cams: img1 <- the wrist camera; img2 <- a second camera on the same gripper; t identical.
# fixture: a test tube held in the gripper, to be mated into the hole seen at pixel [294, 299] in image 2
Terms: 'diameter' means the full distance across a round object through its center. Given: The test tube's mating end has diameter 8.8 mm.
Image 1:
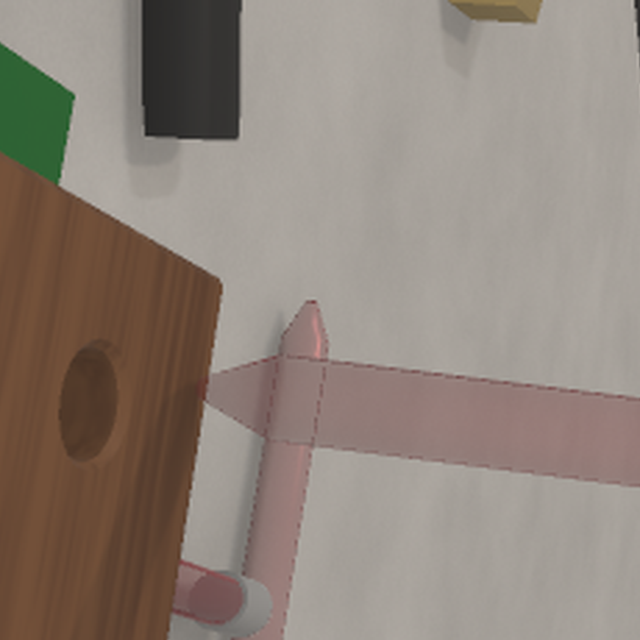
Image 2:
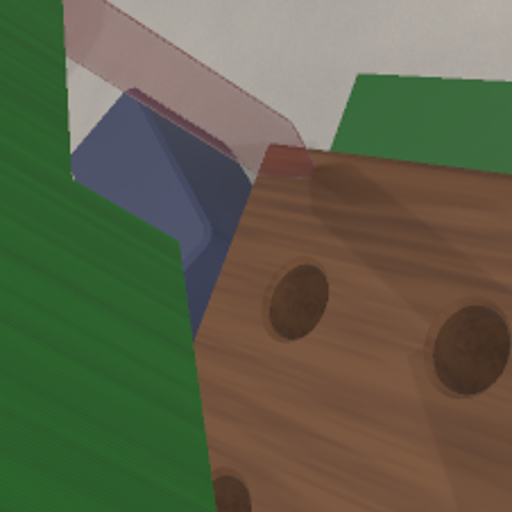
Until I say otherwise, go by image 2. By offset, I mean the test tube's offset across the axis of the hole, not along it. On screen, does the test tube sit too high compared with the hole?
Yes
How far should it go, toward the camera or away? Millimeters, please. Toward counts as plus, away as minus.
+8.9 mm
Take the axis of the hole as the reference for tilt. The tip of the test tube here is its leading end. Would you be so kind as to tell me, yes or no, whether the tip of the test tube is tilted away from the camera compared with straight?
Yes
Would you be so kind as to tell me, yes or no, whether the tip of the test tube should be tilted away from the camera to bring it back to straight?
No
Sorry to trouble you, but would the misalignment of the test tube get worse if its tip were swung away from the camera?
Yes
